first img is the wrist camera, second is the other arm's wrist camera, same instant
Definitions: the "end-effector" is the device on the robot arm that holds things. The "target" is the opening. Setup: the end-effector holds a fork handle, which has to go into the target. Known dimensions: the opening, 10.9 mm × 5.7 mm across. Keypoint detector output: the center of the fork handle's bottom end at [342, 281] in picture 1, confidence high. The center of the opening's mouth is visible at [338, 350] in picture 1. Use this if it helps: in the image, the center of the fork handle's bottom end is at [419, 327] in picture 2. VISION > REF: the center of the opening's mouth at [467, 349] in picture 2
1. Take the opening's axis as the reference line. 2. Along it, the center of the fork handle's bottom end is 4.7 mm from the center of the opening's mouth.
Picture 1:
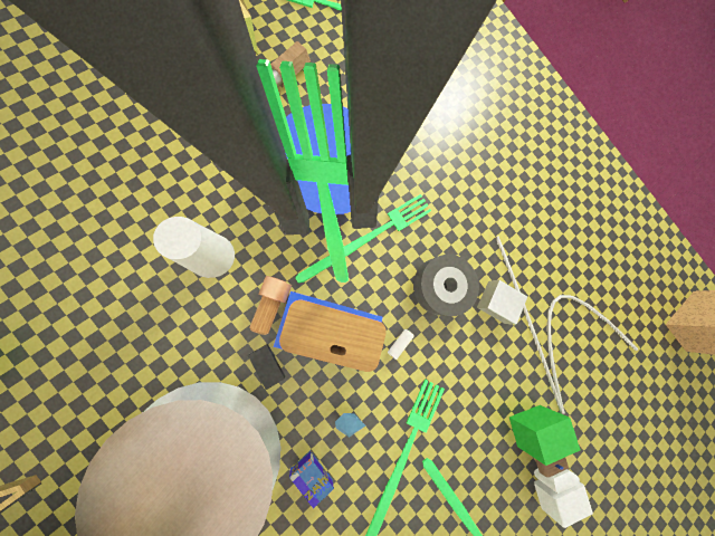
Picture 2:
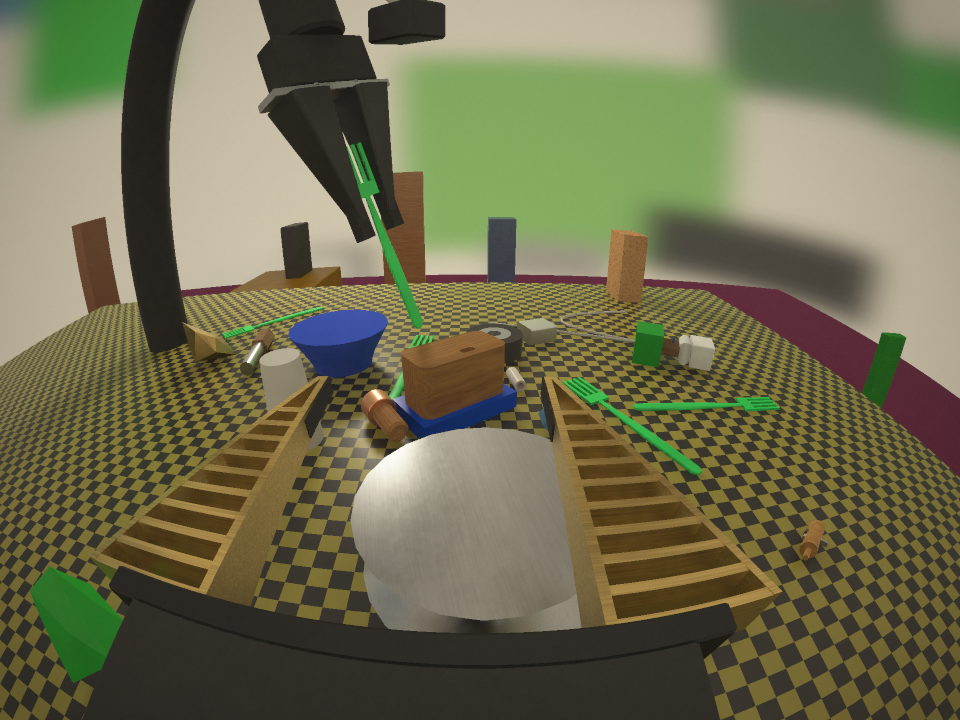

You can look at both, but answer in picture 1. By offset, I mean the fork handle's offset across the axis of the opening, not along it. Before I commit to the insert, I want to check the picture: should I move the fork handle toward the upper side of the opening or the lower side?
Move it toward the lower side in the picture.
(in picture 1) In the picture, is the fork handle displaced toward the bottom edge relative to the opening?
No
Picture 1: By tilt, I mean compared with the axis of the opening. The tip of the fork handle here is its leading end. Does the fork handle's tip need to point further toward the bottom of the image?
No
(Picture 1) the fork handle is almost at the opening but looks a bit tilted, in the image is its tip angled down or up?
its tip is angled down.
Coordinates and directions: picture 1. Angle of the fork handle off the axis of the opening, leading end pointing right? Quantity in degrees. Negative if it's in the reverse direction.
11
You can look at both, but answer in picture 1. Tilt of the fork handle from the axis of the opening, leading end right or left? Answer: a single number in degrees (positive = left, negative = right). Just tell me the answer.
-11
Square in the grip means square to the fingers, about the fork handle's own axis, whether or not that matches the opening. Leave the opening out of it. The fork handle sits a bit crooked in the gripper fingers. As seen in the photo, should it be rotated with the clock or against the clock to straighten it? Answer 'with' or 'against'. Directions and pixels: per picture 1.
against
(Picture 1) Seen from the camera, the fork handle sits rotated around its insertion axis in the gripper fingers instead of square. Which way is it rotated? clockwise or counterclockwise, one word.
clockwise
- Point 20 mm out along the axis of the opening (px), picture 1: [341, 355]
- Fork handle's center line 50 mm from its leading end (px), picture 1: [335, 246]
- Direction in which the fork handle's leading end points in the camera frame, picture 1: [0.02, 0.39, 0.92]
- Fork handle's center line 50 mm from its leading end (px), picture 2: [393, 262]
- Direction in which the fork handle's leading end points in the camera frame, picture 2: [0.32, 0.86, 0.40]
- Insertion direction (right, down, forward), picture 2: [0.00, 0.91, 0.42]
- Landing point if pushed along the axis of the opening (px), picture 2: [420, 333]
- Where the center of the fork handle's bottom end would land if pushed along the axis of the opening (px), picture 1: [341, 281]
